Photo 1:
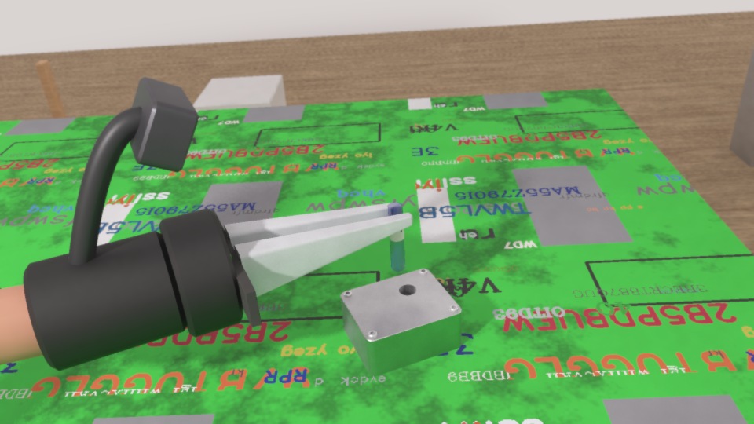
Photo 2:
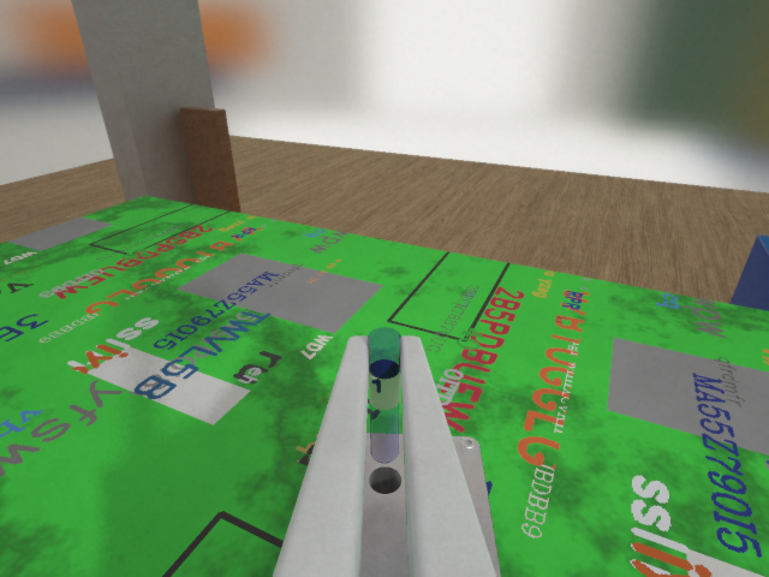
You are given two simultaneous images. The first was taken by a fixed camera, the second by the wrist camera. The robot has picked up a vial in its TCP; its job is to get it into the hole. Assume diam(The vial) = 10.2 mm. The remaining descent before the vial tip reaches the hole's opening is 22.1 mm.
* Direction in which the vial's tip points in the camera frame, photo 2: [0.00, 0.88, 0.48]
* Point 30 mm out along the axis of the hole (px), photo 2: [385, 424]
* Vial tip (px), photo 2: [384, 453]
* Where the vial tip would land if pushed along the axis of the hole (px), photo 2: [384, 493]
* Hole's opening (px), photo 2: [385, 480]
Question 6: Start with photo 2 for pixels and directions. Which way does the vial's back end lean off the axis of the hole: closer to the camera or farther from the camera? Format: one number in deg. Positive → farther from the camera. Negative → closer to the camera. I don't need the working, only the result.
0.0
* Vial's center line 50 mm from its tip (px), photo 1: [395, 207]
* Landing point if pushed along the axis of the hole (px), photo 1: [399, 292]
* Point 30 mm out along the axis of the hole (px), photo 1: [406, 256]
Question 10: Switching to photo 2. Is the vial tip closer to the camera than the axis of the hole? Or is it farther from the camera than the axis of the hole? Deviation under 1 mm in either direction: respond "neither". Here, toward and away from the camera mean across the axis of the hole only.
Closer
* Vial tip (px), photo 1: [398, 267]
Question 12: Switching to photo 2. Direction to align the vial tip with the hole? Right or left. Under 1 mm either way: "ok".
ok
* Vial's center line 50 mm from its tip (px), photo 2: [384, 340]
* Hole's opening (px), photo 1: [407, 290]
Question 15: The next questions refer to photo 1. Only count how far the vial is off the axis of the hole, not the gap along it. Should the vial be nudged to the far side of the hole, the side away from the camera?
Yes
